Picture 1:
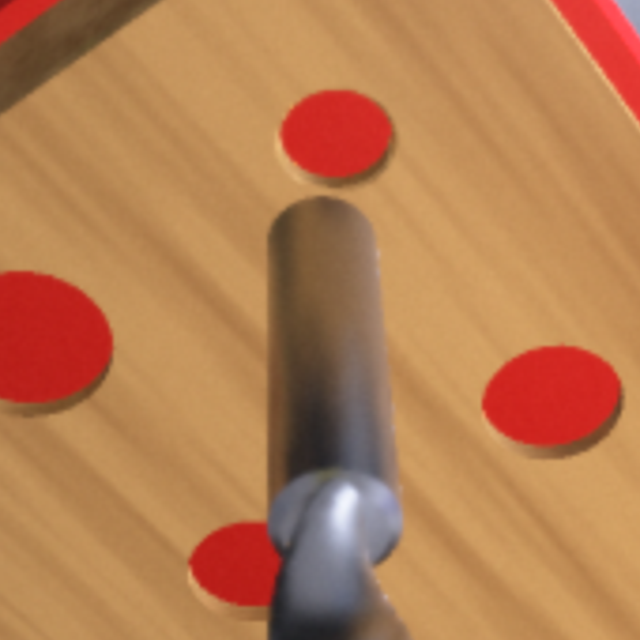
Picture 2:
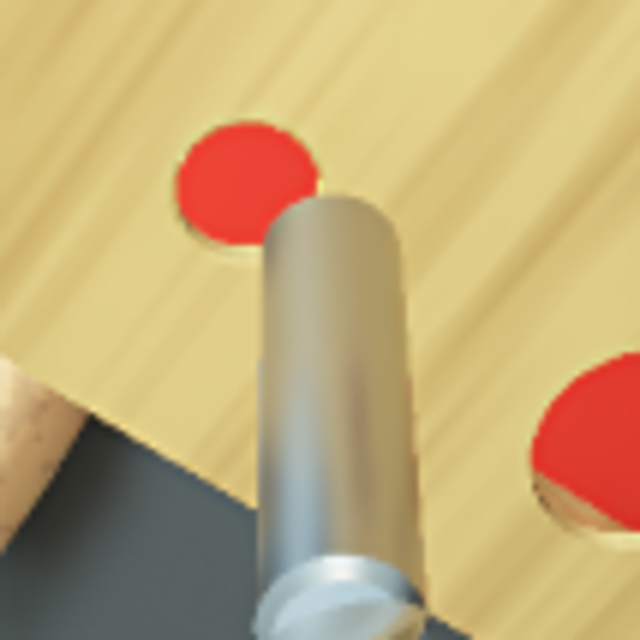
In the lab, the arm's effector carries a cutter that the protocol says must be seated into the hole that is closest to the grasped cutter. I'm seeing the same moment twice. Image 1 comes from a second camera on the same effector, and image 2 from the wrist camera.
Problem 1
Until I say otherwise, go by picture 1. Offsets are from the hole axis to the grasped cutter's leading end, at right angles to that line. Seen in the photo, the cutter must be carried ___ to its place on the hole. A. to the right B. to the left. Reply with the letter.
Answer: A
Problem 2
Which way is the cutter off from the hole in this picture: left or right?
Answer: left
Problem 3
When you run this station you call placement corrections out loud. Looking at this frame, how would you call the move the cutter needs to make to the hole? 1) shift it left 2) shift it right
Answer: 2
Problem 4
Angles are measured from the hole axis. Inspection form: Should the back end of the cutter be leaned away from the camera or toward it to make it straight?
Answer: The back end should be leaned 4.0° away from the camera.
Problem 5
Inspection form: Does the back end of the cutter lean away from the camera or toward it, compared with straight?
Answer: The back end leans 4.0° toward the camera.
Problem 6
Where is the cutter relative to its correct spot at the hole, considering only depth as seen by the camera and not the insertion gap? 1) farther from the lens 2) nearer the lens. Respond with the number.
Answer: 1
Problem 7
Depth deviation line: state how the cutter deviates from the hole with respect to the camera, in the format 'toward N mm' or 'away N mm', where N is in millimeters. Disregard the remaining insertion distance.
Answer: away 4.3 mm
